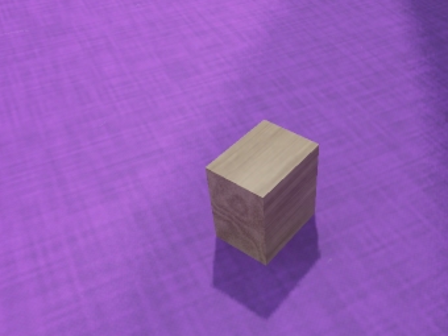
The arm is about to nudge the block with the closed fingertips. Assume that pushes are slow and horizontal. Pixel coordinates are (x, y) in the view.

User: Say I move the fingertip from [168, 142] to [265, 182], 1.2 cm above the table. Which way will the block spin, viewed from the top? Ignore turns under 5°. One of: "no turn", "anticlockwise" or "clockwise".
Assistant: clockwise
